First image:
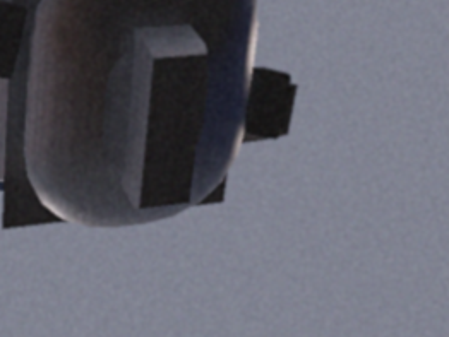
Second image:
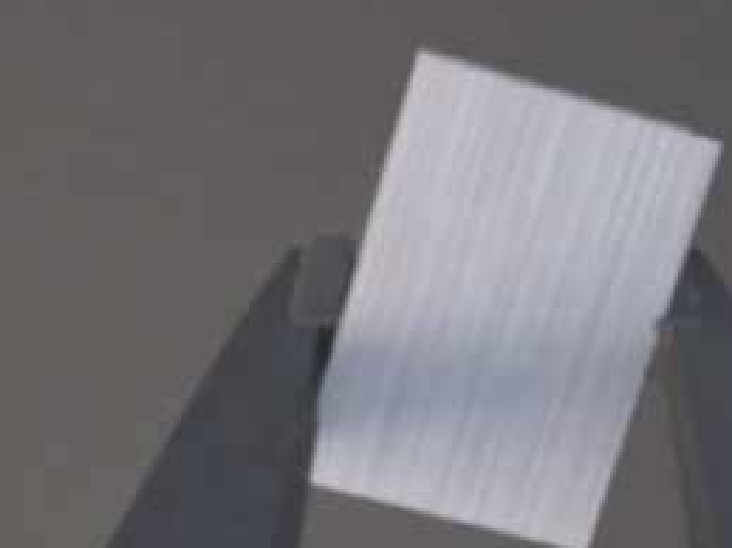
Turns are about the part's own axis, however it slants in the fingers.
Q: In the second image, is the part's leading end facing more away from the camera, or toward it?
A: Away
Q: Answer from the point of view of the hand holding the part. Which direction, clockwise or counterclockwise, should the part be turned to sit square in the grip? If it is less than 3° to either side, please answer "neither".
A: Counterclockwise
